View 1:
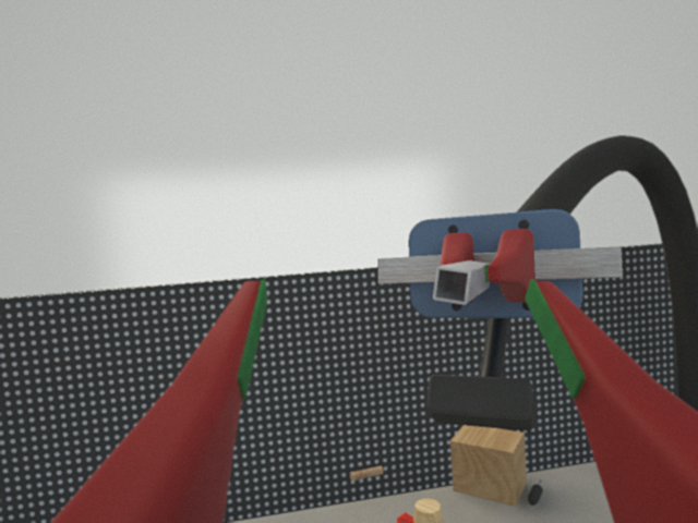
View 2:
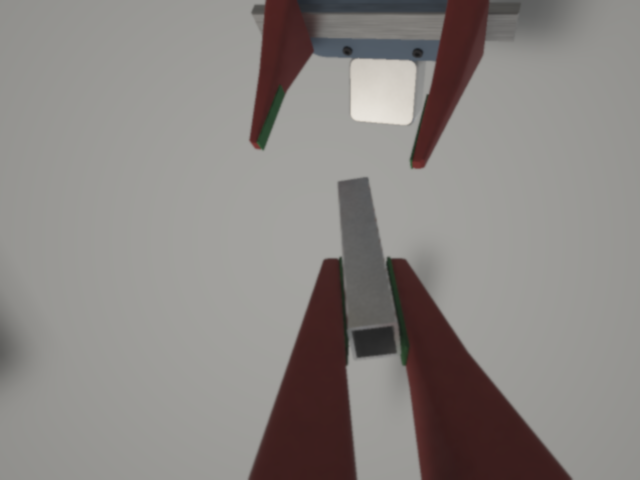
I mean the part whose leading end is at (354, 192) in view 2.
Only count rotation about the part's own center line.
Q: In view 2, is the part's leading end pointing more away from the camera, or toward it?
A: Away
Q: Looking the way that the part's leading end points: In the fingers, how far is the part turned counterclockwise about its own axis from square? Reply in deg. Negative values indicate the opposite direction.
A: 10
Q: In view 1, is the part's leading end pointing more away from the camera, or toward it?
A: Toward
